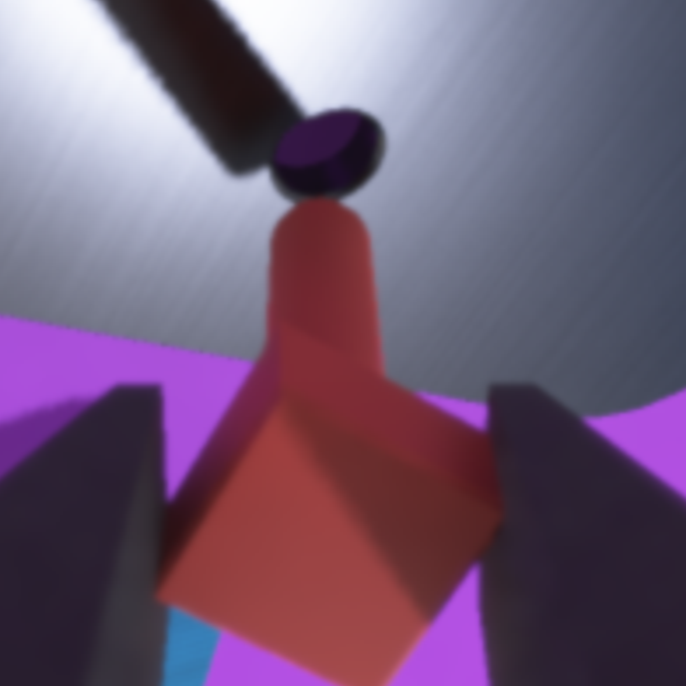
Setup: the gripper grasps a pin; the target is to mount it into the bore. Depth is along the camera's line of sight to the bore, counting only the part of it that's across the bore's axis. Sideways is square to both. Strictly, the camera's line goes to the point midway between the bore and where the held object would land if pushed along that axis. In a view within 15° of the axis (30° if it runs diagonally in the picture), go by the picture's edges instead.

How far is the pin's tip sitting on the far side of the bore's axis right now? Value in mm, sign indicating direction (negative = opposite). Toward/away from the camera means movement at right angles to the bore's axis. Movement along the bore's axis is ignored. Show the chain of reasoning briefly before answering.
Tip at (320, 247), bore at (328, 158)
Gap along the axis ≈ 7.7 mm
Pushed straight in, it lands at (289, 185)
Its miss has a component of 6.8 px further from the camera
Scale that way ≈ 8.79 px/mm
Offset = 6.8 / 8.79 = 0.8 mm
Answer: +0.8

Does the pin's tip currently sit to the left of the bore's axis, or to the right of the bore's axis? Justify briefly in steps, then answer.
Tip at (320, 247), bore at (328, 158)
Gap along the axis ≈ 7.7 mm
Pushed straight in, it lands at (289, 185)
Its miss has a component of 47.1 px to the left
Scale that way ≈ 12.27 px/mm
Offset = 47.1 / 12.27 = 3.8 mm
Answer: left

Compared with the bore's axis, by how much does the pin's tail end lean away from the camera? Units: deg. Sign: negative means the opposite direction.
-29

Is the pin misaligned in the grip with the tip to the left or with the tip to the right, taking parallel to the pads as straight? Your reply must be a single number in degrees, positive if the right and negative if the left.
0
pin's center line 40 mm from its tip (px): (326, 473)
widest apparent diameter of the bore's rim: 111 px
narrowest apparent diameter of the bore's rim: 79 px
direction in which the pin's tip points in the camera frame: [0.00, -0.44, 0.90]
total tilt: 30°
